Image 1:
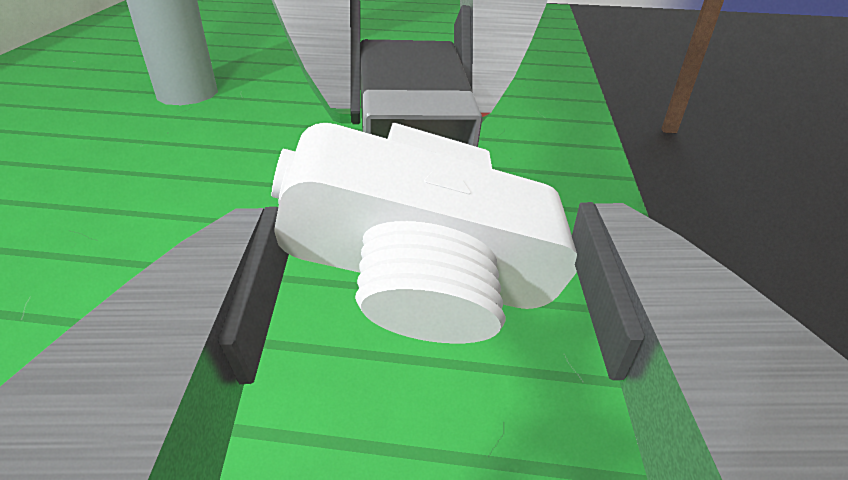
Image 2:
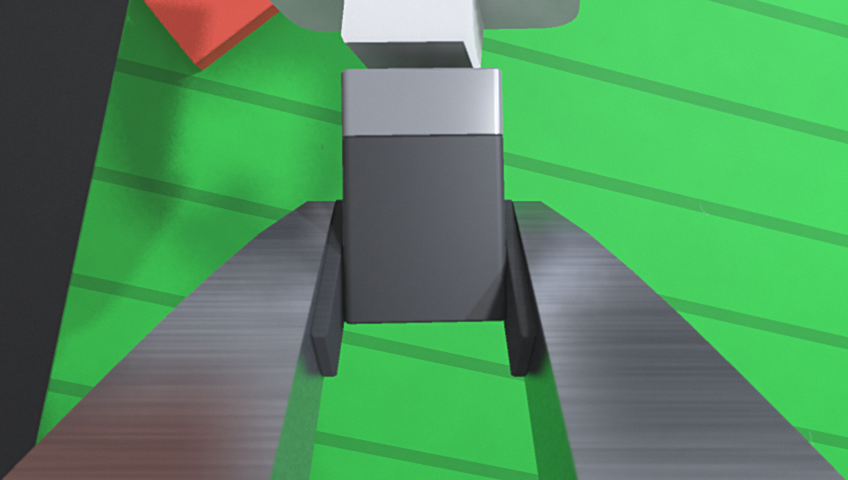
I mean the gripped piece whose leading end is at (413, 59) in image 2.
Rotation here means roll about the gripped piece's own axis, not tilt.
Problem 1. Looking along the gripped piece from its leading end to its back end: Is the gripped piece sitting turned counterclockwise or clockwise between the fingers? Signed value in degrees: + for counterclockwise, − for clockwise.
20
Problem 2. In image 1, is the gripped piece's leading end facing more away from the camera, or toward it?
away
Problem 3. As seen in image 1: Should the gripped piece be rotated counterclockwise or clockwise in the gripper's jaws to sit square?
counterclockwise
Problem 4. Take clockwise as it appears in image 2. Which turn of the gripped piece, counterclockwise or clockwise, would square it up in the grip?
clockwise
